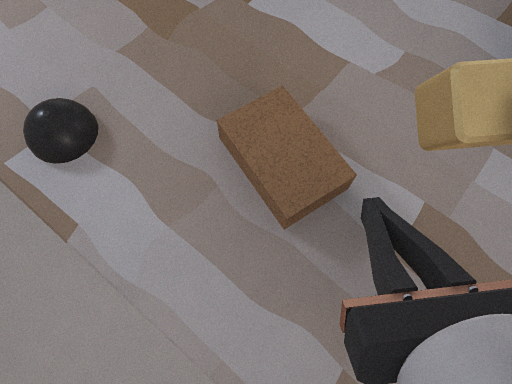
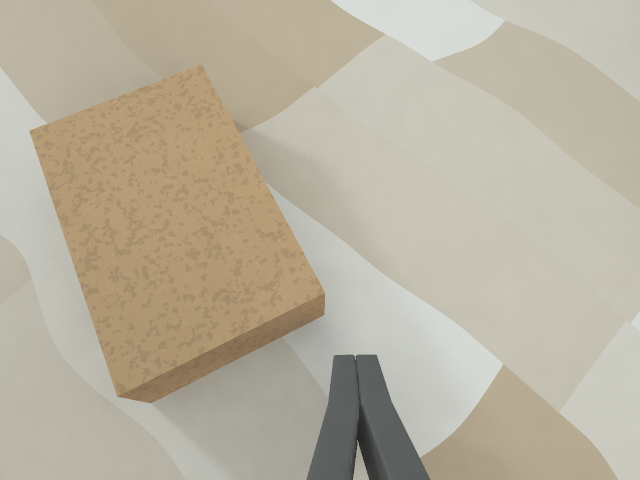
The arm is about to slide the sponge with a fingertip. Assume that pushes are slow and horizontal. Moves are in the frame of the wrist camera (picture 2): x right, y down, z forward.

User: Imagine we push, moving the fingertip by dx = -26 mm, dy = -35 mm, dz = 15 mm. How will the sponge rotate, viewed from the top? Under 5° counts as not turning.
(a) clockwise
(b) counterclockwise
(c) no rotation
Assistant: b
